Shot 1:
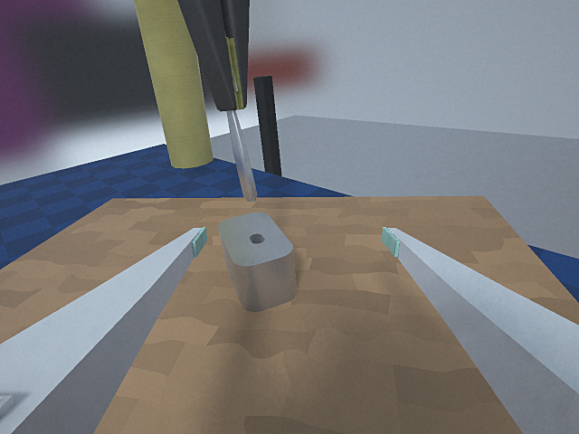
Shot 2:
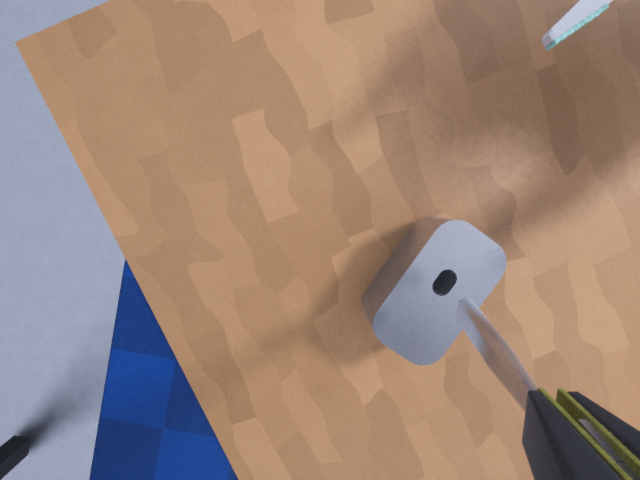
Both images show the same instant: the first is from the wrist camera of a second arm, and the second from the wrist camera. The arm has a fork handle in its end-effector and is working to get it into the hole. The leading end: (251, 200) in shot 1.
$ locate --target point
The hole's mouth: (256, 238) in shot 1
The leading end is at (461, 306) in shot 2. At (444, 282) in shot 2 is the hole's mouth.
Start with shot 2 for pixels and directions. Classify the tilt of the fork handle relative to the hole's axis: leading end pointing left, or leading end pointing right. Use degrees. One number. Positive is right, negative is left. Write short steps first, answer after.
Leading end at (461, 306)
30 mm back along its center line: (492, 347)
If it were straight, that would be at (501, 333)
The difference has a component of 7.2 px left
At about 2.9 px/mm, that's 7.2 / 2.9 = 2.5 mm
Its back end leans asin(2.5 / 30) = 5° that way, so its leading end points right
Final answer: 5

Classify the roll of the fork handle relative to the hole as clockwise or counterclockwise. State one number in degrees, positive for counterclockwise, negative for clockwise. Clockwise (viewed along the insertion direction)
30

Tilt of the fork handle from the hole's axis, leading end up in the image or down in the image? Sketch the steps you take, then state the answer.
Leading end at (461, 306)
30 mm back along its center line: (492, 347)
If it were straight, that would be at (501, 333)
The difference has a component of 15.0 px down in the image
At about 2.85 px/mm, that's 15.0 / 2.85 = 5.3 mm
Its back end leans asin(5.3 / 30) = 10° that way, so its leading end points up in the image
Final answer: up

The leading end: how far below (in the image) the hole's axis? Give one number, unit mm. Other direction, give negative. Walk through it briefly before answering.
Leading end at (461, 306), hole at (444, 282)
Gap along the axis ≈ 27.8 mm
Pushed straight in, it lands at (436, 289)
Its miss has a component of 6.5 px down in the image
Scale that way ≈ 1.95 px/mm
Offset = 6.5 / 1.95 = 3.3 mm
Final answer: 3.3

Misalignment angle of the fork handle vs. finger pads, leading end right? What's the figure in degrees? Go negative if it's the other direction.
0

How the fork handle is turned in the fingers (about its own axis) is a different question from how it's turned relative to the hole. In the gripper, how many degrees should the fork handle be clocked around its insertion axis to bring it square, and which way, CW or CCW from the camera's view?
5° CCW

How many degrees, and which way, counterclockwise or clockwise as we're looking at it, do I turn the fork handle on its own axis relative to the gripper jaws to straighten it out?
5 degrees counterclockwise
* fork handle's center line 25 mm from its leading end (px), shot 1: (243, 165)
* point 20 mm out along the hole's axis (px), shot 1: (253, 214)
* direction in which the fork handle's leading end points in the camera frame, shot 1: [0.19, 0.94, 0.30]
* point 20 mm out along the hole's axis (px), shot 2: (462, 293)
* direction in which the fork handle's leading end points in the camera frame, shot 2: [0.04, -0.29, 0.96]
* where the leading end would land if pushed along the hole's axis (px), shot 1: (256, 235)
